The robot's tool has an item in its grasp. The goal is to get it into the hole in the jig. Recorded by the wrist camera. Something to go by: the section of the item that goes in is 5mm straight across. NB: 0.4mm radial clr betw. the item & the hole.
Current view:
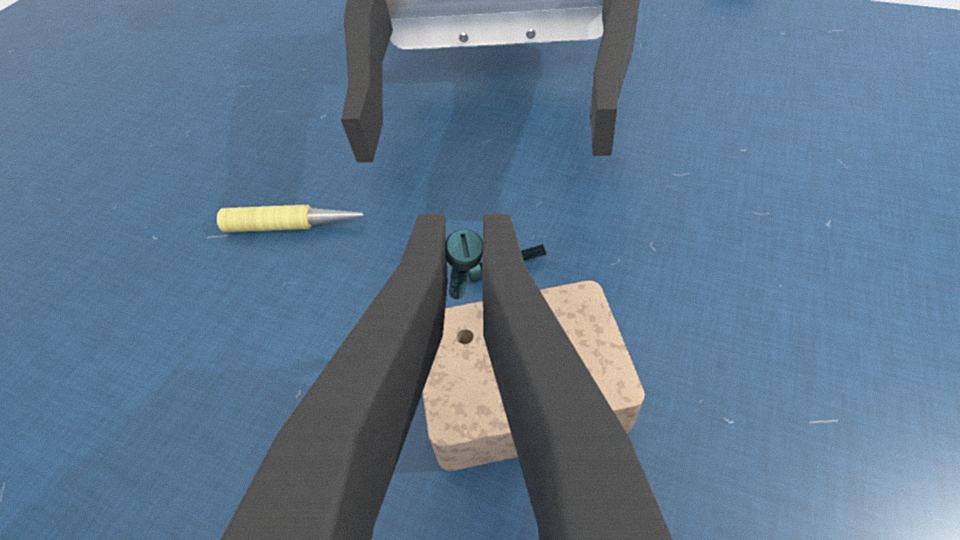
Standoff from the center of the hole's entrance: 24.7 mm
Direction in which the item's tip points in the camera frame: [-0.09, 0.39, 0.91]
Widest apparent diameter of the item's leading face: 16 px
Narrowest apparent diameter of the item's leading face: 15 px
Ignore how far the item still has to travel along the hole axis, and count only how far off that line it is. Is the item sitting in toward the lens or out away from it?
out
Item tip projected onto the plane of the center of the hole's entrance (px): (464, 335)
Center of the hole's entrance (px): (465, 336)
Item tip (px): (456, 292)
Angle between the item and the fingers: 57 degrees
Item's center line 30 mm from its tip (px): (463, 250)
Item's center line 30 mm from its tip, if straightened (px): (444, 224)
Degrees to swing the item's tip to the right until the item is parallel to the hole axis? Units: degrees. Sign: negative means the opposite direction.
7
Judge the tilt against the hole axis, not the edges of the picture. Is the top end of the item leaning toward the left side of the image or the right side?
Right side
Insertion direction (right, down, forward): [0.07, 0.62, 0.78]
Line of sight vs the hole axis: 31 degrees
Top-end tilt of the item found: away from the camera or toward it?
The top end is tilted 17° toward the camera.
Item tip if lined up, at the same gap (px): (457, 293)
